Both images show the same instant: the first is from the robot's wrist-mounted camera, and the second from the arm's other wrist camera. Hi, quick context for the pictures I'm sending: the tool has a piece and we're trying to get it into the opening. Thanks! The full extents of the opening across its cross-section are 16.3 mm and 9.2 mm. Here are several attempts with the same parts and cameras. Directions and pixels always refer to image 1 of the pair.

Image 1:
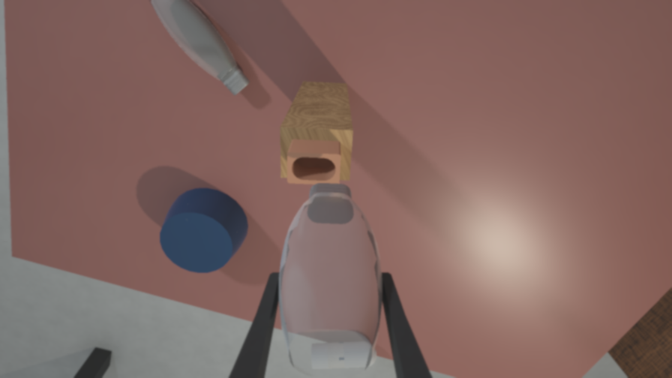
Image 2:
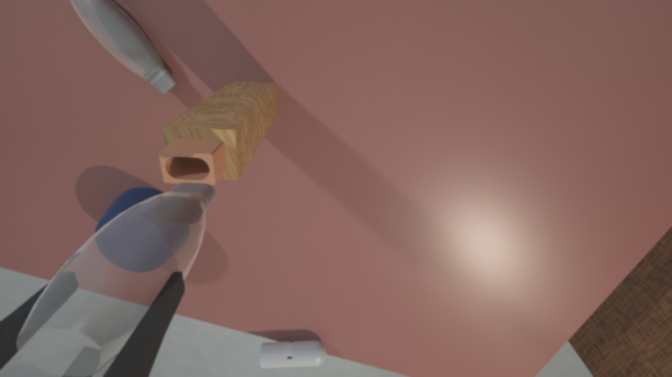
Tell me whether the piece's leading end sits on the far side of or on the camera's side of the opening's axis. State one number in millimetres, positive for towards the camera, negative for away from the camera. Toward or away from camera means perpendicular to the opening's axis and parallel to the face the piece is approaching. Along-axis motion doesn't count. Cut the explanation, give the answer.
-3

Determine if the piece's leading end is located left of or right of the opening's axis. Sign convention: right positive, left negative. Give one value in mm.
7

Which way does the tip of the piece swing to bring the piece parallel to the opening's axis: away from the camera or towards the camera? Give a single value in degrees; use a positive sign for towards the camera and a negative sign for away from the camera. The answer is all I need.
2

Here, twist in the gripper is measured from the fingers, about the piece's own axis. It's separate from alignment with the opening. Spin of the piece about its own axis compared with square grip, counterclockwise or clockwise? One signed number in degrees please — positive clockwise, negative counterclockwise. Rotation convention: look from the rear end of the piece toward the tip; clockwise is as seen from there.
3
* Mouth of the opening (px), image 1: (313, 169)

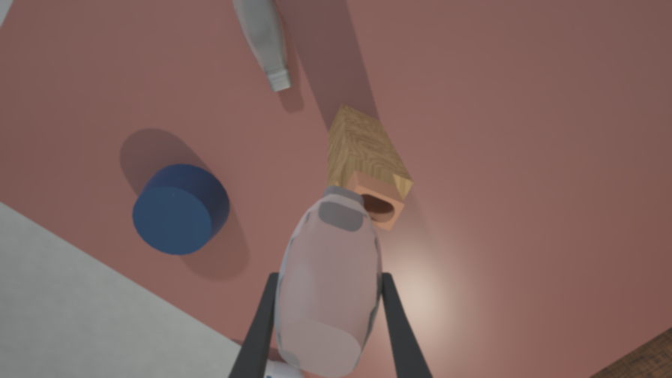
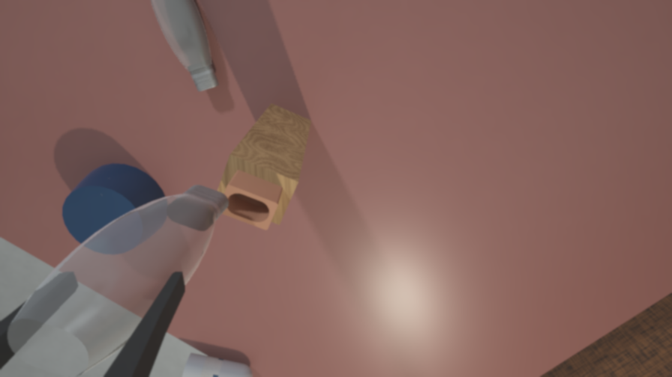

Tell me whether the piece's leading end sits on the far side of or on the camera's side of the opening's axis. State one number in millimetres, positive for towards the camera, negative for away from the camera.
9

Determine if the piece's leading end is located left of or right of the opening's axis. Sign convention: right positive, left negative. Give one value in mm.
-10

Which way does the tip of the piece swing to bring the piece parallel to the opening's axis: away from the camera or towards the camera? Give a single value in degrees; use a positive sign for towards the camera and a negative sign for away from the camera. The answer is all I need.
3

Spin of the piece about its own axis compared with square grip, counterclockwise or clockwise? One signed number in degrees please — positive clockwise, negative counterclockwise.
20
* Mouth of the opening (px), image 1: (373, 208)

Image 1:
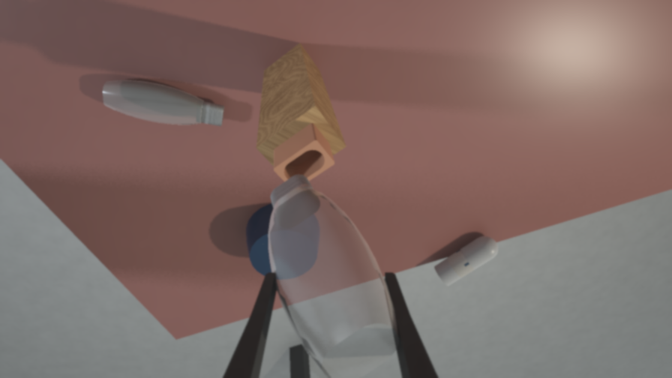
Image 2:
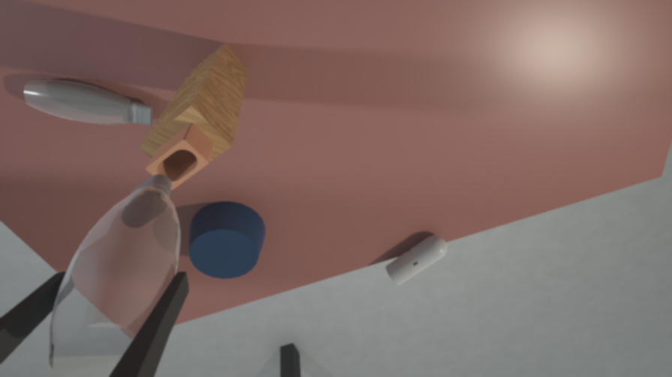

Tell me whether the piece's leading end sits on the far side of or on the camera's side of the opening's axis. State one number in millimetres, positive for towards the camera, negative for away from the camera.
-1

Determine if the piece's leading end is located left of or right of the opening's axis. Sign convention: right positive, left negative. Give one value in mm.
-6

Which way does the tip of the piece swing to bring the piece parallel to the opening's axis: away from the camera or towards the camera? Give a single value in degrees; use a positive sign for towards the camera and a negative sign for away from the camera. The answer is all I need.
7

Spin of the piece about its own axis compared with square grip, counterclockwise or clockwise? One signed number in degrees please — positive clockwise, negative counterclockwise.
-31
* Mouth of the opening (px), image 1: (304, 166)

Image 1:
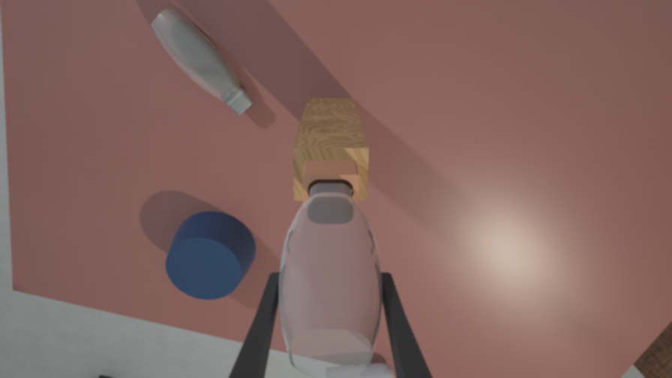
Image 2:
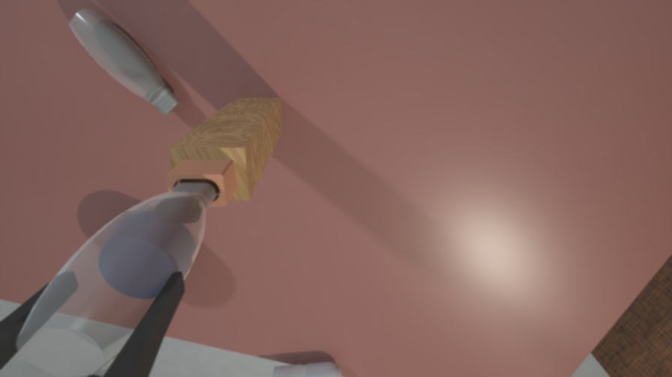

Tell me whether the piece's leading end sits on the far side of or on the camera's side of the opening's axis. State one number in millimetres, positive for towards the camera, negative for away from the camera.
0

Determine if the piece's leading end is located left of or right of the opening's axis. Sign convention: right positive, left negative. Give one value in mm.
0

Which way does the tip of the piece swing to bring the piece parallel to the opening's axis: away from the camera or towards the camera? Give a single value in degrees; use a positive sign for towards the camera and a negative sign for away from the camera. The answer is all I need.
0

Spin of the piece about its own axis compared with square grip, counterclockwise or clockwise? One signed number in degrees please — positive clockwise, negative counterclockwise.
0
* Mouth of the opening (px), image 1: (330, 191)
